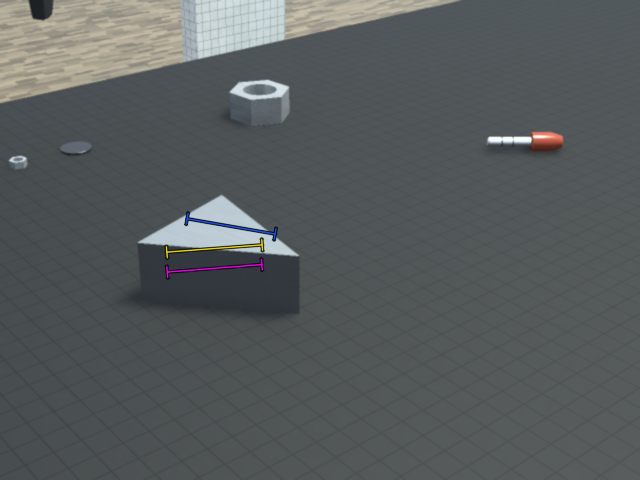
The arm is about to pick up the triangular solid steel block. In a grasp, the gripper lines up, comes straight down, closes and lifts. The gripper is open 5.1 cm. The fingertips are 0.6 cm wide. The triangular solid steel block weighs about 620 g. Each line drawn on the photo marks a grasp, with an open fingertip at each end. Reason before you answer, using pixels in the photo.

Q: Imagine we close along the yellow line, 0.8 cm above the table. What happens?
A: Open fingertips: (166, 252) and (262, 244)
Way in: clear.
The fingers overlap it by 2.4 cm from their tips.
They meet a corner or a slope.
That's too steep for friction to hold.
Answer: It slips out of the fingers as they lift.
